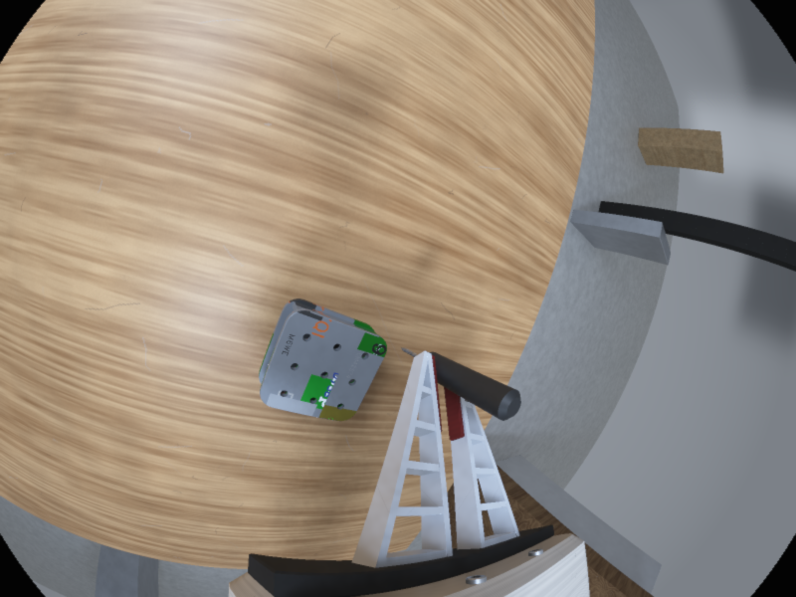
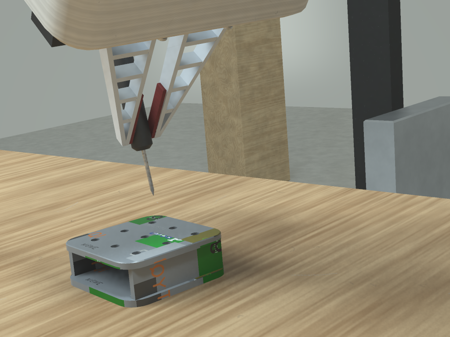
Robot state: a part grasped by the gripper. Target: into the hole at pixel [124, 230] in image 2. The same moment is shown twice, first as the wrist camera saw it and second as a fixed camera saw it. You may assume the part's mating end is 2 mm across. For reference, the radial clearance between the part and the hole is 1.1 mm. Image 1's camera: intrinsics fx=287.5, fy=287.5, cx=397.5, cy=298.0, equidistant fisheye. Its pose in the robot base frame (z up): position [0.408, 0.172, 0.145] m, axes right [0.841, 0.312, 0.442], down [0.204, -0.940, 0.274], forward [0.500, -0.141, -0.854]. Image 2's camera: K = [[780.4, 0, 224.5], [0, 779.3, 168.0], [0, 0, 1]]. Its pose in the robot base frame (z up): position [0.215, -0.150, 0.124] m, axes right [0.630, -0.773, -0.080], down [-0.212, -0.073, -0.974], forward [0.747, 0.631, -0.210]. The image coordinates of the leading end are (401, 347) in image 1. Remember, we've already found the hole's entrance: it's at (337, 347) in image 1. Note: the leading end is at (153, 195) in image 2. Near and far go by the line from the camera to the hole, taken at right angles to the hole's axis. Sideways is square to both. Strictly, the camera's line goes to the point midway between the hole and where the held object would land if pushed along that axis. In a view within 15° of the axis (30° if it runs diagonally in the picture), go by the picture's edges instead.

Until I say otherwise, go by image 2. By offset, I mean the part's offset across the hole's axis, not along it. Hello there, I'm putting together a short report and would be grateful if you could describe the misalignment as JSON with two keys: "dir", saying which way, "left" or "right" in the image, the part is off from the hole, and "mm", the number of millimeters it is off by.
{"dir": "right", "mm": 15.9}
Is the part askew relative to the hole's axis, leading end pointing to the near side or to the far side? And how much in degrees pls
Near side, 6°
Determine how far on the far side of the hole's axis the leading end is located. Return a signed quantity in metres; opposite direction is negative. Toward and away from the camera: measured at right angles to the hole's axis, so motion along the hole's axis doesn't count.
0.0264
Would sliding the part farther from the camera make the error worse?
Yes
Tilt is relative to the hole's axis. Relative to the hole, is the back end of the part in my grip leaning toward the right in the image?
No
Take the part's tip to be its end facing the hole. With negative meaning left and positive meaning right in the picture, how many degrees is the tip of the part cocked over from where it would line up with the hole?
7°
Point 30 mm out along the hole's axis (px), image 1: (356, 378)
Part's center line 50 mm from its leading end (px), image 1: (466, 383)
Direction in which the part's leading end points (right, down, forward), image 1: [-0.47, -0.12, 0.87]
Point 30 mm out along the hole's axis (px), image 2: (117, 169)
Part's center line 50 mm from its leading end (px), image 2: (131, 99)
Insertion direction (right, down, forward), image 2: [0.08, 0.97, 0.21]
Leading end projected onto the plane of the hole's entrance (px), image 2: (155, 213)
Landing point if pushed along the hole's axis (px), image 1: (393, 340)
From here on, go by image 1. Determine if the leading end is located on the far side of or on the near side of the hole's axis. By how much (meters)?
Far side, 0.0188 m
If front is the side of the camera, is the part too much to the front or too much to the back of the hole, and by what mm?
Too much to the back, 18.8 mm.
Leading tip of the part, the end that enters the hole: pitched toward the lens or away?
Away
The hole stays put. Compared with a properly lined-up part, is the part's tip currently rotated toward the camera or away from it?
The tip is rotated 6° away from the camera.
